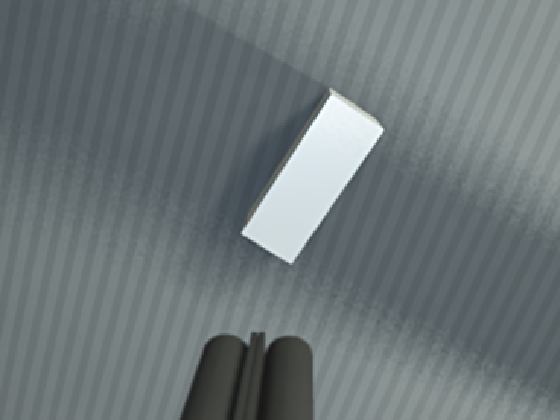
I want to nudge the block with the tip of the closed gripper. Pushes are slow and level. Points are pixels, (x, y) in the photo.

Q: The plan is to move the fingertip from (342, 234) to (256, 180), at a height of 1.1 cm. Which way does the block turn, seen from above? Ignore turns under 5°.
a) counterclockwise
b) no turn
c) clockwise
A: c
